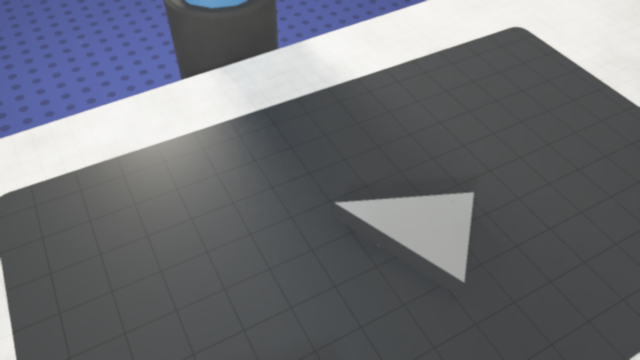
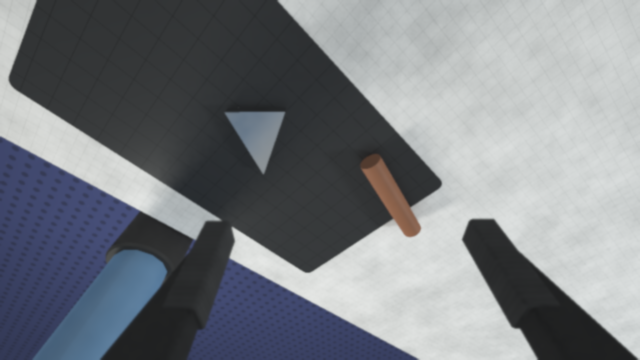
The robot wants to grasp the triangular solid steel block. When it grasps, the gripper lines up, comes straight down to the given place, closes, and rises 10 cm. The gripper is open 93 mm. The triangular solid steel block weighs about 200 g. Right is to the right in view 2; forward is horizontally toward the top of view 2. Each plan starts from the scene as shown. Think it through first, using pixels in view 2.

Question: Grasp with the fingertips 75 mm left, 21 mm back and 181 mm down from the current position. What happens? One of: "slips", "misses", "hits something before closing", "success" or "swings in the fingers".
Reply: Open fingertips: (209, 116) and (303, 115)
Their height above the table: 4 mm
Way in: clear.
The fingers overlap it by 9 mm from their tips.
Width at the pads: 55 mm
Once gripped, the pads press on it about 20° from head-on.
Weight: about 200 g
Center of mass: (259, 132), 17 mm horizontally from the middle of where it's gripped
The pads can hold that.
Answer: success

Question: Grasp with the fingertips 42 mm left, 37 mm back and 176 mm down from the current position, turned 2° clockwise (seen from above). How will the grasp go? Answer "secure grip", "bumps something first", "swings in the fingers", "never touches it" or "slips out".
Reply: Open fingertips: (243, 132) and (336, 134)
Their height above the table: 9 mm
Way in: a finger hits the triangular solid steel block at (241, 138).
Answer: bumps something first
